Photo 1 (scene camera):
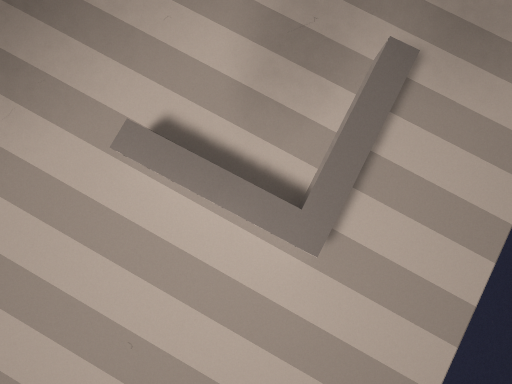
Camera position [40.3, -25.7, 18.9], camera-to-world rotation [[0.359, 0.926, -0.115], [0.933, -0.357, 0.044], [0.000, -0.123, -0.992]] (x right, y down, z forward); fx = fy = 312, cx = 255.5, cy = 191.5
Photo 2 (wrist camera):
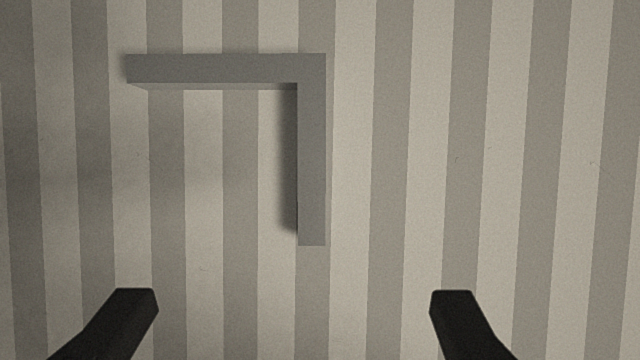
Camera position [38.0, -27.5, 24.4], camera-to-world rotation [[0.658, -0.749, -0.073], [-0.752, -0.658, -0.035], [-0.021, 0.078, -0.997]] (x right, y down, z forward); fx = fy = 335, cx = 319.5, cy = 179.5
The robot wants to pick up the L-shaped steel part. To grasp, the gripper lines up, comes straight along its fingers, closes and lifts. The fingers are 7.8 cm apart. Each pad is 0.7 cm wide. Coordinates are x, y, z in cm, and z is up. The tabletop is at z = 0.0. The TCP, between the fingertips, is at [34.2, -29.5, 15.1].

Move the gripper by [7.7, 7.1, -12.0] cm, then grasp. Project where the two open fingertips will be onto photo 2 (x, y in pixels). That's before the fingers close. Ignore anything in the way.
[243, 52] and [369, 51]

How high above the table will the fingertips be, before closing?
3.1 cm

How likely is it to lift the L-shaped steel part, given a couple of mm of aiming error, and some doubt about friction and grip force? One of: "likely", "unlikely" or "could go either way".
unlikely
